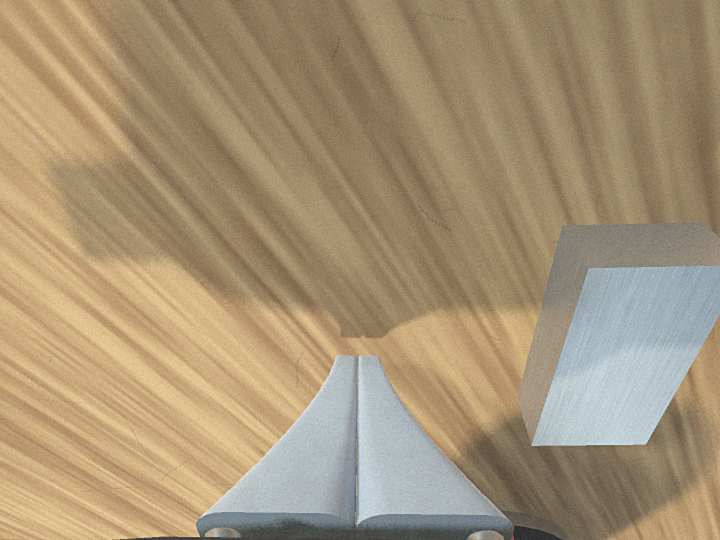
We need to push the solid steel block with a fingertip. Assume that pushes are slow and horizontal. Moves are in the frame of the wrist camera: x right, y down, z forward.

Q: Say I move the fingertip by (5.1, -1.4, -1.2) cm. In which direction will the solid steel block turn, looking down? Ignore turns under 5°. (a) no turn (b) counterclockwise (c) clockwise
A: c

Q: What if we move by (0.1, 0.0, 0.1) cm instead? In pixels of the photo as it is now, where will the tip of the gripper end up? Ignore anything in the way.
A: (360, 361)

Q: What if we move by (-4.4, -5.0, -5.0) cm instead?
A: (33, 69)
